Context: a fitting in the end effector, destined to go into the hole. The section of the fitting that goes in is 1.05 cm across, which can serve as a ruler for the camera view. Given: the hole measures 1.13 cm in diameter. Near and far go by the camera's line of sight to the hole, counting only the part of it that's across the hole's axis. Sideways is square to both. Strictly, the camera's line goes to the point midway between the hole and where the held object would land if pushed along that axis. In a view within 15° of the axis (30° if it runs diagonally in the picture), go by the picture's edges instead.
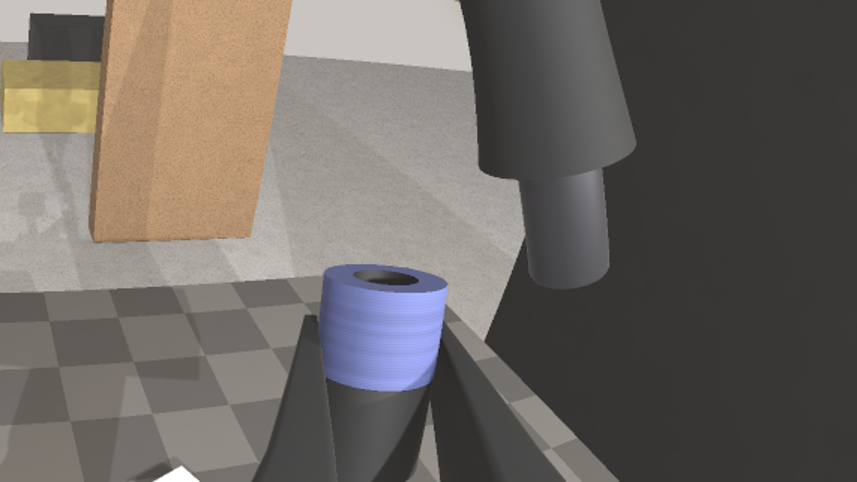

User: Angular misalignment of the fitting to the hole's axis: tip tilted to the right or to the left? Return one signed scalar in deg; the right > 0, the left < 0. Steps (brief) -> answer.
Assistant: Tip at (569, 270)
30 mm back along its center line: (535, 26)
If it were straight, that would be at (588, 25)
The difference has a component of 59.9 px to the left
At about 8.08 px/mm, that's 59.9 / 8.08 = 7.4 mm
Its back end leans asin(7.4 / 30) = 14° that way, so its tip points to the right
So: 14
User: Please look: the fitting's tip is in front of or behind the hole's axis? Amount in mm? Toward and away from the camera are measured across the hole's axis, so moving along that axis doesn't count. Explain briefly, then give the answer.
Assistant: Tip at (569, 270), hole at (385, 277)
Gap along the axis ≈ 9.0 mm
Pushed straight in, it lands at (558, 340)
Its miss has a component of 41.8 px toward the viewer
Scale that way ≈ 1.61 px/mm
Offset = 41.8 / 1.61 = 26.0 mm
So: in front, 26.0 mm
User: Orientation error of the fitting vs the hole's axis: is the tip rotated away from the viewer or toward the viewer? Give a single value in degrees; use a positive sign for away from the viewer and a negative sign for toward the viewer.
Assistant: 15
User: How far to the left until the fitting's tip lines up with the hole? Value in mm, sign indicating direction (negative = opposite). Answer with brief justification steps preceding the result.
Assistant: Tip at (569, 270), hole at (385, 277)
Gap along the axis ≈ 9.0 mm
Pushed straight in, it lands at (558, 340)
Its miss has a component of 177.8 px to the right
Scale that way ≈ 6.67 px/mm
Offset = 177.8 / 6.67 = 26.7 mm
So: 26.7
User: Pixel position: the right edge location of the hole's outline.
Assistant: (418, 281)
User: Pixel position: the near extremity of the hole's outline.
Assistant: (380, 284)
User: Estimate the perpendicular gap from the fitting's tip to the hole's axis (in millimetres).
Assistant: 37.2 mm
